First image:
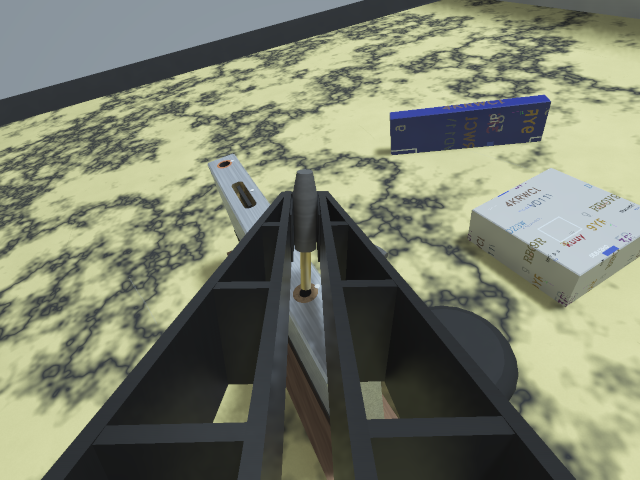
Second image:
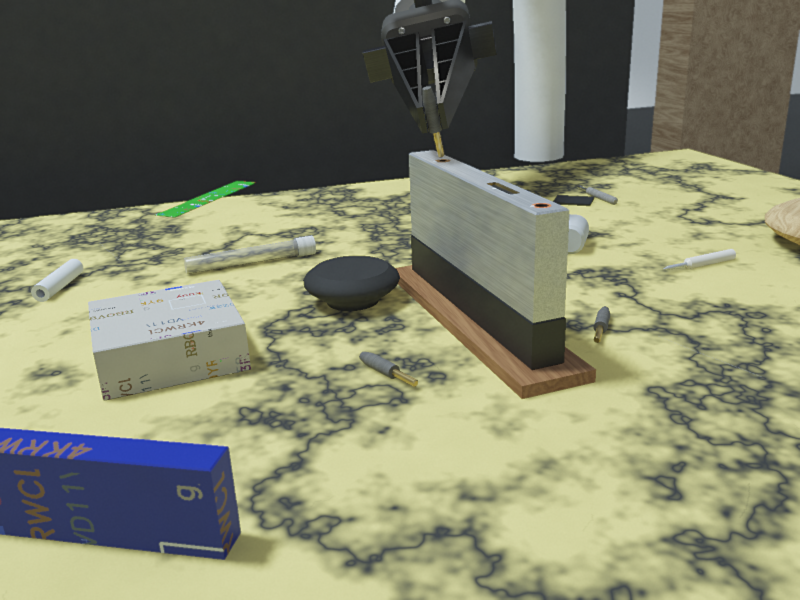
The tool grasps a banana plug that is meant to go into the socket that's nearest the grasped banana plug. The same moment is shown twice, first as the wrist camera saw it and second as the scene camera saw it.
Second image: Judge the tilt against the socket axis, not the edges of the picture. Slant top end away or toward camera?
away
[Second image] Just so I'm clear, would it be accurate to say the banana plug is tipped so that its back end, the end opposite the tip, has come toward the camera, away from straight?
Yes
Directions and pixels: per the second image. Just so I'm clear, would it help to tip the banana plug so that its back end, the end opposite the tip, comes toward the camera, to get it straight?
No
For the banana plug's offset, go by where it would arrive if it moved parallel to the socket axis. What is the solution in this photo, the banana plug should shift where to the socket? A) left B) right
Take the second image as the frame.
B
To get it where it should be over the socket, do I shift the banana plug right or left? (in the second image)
right
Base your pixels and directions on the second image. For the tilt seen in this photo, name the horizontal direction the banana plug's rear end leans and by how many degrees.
Left, 10°
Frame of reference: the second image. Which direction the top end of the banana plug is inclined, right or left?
It is inclined to the left.
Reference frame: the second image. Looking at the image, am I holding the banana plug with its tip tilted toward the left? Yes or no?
No
